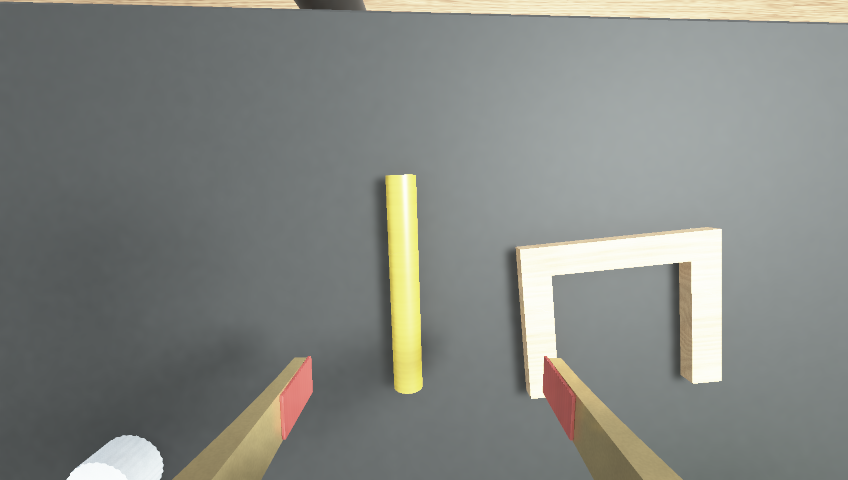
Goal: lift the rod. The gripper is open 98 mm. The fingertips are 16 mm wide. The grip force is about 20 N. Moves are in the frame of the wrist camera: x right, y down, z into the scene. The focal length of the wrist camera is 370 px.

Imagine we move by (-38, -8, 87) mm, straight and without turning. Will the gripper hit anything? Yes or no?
Yes

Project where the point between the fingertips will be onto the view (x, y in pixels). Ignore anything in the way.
(368, 313)

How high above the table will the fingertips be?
-6 mm

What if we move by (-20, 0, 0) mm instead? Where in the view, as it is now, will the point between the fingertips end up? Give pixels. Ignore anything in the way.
(381, 373)

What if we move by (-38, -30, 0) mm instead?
(338, 303)

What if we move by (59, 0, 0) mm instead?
(565, 373)

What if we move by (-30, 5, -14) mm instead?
(350, 400)

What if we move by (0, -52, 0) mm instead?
(427, 251)

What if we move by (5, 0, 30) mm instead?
(436, 352)

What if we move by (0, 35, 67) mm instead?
(426, 392)
